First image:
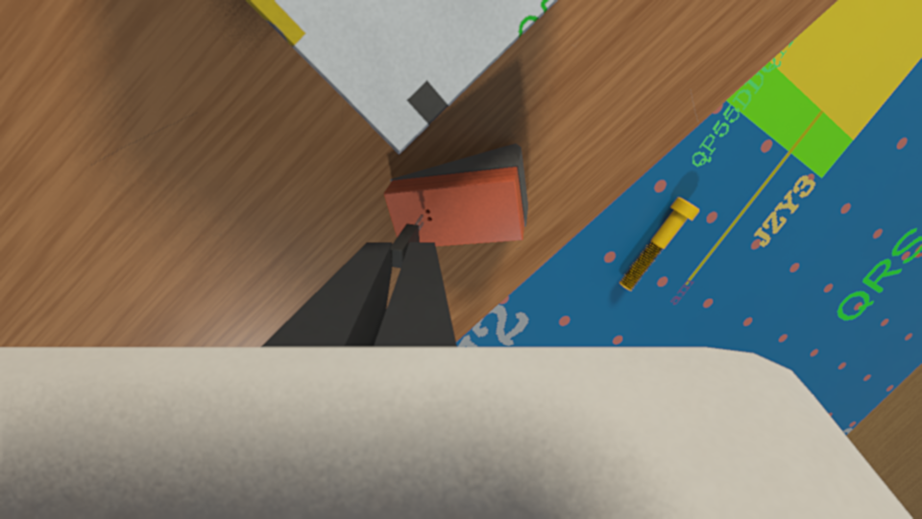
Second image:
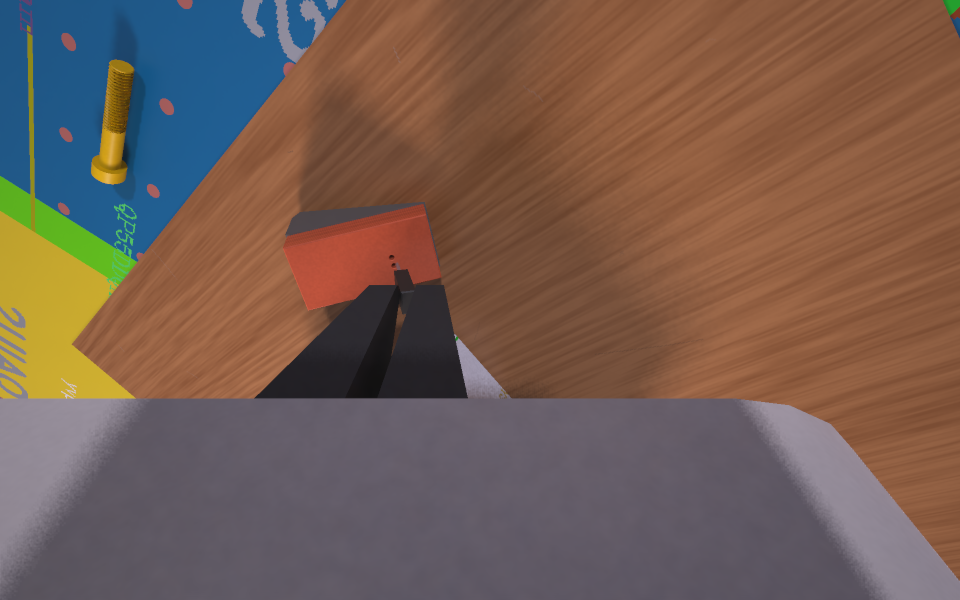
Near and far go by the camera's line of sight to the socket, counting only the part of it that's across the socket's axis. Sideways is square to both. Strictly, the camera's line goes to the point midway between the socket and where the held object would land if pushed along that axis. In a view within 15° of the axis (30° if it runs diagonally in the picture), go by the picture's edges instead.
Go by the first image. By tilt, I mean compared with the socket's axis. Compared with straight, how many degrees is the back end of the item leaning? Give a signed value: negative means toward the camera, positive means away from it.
+3°
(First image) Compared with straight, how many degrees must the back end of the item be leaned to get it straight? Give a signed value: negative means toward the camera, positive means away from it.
-3°
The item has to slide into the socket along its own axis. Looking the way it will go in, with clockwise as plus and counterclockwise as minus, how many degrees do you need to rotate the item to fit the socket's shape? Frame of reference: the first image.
-10°
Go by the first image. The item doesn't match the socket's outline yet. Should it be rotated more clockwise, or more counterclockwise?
It should be rotated more counterclockwise.
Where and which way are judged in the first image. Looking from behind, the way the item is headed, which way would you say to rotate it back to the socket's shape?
Counterclockwise.
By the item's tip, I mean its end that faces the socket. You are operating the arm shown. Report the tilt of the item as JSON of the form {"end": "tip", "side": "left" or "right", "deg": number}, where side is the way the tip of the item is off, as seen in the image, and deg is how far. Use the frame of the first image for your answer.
{"end": "tip", "side": "right", "deg": 5}
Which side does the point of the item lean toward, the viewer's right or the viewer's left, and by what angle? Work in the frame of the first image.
The viewer's right, 5°
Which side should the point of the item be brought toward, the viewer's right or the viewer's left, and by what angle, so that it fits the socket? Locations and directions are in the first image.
The viewer's left, 5°
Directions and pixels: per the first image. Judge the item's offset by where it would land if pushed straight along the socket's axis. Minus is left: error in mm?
-1.2 mm
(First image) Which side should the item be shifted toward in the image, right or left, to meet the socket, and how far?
Right, 1.2 mm
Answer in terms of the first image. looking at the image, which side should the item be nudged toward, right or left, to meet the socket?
right
